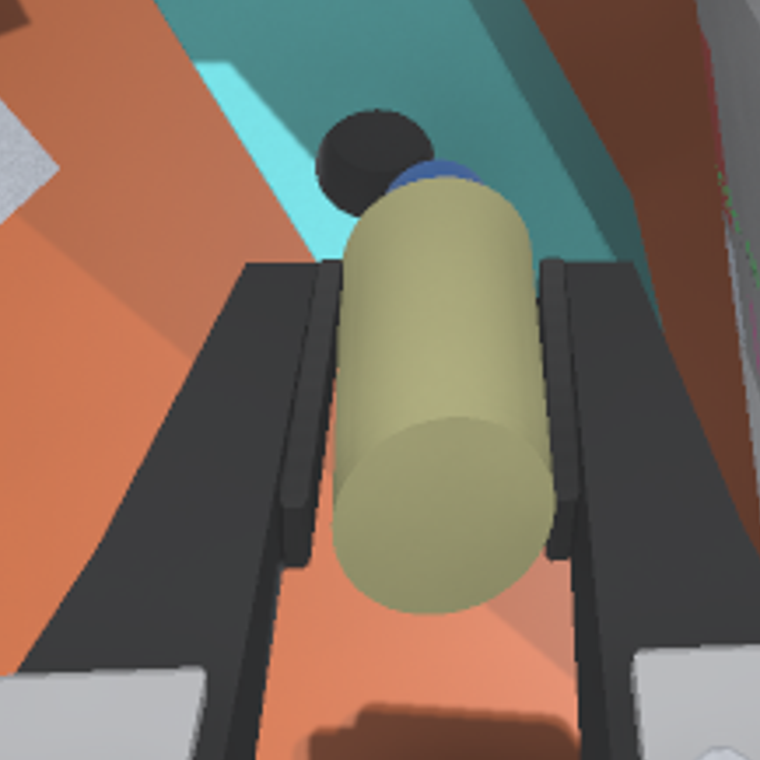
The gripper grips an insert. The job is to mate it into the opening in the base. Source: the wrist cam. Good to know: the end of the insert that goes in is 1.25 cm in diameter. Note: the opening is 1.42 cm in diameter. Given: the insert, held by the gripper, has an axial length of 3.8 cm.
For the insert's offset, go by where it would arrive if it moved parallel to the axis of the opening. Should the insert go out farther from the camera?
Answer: No

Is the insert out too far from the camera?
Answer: Yes
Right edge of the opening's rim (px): [434, 168]
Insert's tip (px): [435, 208]
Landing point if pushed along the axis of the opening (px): [437, 175]
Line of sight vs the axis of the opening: 33°
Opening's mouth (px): [375, 164]
